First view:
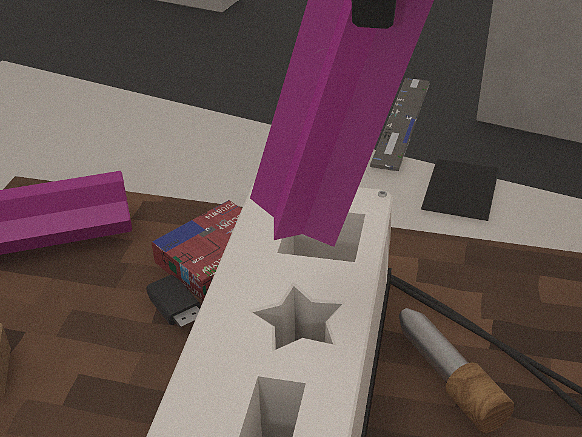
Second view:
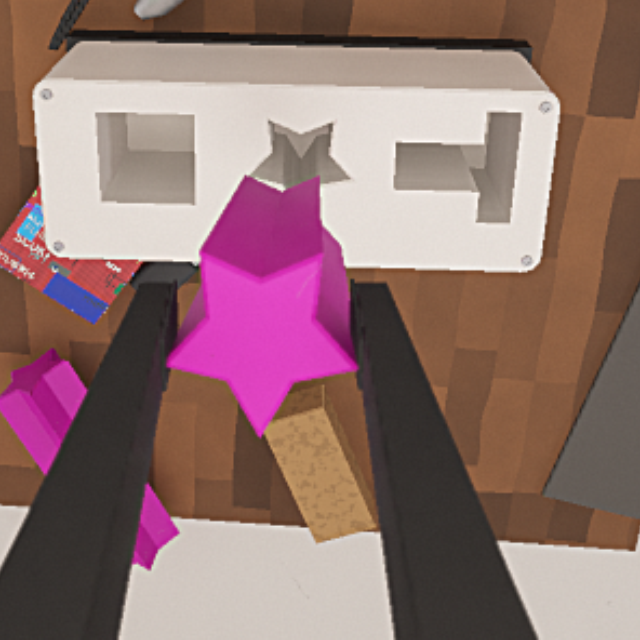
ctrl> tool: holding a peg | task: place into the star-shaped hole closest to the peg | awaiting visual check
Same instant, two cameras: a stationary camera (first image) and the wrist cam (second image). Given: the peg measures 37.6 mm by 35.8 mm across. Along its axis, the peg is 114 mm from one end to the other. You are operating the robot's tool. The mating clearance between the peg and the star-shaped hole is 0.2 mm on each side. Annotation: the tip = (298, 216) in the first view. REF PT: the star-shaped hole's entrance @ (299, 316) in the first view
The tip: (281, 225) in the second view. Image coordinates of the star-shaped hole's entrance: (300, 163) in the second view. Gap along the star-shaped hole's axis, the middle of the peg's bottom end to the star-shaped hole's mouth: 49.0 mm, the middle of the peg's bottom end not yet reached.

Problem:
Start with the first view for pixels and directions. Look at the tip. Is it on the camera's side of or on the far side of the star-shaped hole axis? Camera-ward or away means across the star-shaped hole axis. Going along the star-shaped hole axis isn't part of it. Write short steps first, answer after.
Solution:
The first view: tip at (298, 216), star-shaped hole at (299, 316)
The second view: tip at (281, 225), star-shaped hole at (300, 163)
Let g be the gap along the axis, d the offset away from the first view's camera, and s the offset to the right in the first view
s ≈ 0.4 mm
In the first view it looks 38.2 mm out along the axis: 0.71 g + 0.71 d = 38.2
In the second view it looks -5.0 mm across the axis (right is positive): -0.98 d - 0.22 s = -5.0
Solving: g = 48.8 mm, d = 5.0 mm
So: Far side
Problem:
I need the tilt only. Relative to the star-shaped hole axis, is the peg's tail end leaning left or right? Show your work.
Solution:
Tip at (298, 216)
50 mm back along its center line: (336, 108)
If it were straight, that would be at (296, 101)
The difference has a component of 39.7 px right
At about 2.91 px/mm, that's 39.7 / 2.91 = 13.6 mm
Its tail end leans asin(13.6 / 50) = 16° that way, so its tip points left
So: Right
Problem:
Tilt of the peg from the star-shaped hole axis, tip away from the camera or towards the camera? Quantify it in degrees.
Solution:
Away, 3 deg
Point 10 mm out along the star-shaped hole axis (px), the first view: (298, 299)
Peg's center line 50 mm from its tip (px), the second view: (274, 260)
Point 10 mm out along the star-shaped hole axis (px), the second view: (299, 174)
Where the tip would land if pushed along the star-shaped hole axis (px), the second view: (286, 164)
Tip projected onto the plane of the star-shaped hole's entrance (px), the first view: (300, 308)
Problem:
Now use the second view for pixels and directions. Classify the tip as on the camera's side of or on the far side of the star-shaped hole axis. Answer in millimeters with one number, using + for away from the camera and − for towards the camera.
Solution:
0.8
